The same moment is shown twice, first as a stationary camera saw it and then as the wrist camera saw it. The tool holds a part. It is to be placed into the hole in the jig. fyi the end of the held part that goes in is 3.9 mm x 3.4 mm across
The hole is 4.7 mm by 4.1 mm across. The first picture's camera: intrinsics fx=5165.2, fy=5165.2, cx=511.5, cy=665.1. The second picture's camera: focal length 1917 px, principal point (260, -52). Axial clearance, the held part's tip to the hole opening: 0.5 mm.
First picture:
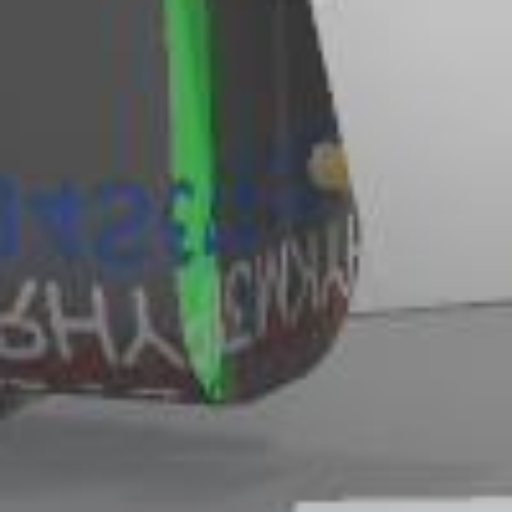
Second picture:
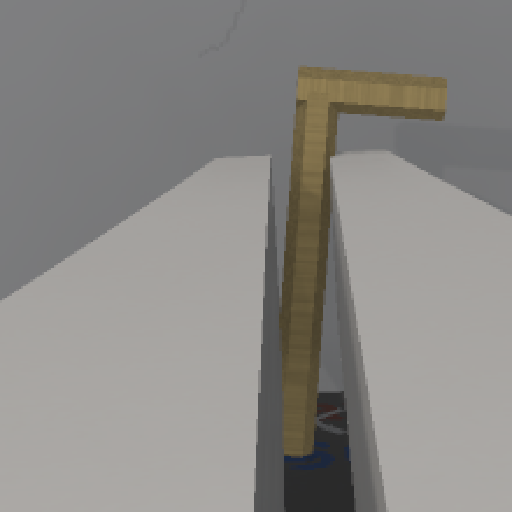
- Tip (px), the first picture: (318, 161)
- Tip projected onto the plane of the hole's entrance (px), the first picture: (313, 161)

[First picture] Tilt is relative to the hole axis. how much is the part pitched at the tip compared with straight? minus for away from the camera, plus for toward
-6°

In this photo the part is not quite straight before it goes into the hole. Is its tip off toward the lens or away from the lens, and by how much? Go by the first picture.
Away from the lens, 6°
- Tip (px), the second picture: (291, 453)
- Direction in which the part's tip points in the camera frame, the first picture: [-0.86, -0.25, 0.44]
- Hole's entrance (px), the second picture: (292, 458)
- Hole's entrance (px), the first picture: (313, 161)

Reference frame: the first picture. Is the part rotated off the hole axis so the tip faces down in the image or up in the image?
Up

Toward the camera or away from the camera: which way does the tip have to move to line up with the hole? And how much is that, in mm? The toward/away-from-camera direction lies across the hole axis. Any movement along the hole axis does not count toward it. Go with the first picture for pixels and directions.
Toward, 0.1 mm
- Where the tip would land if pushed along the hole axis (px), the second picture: (291, 458)
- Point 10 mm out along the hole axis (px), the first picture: (423, 167)
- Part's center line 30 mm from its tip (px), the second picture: (316, 115)
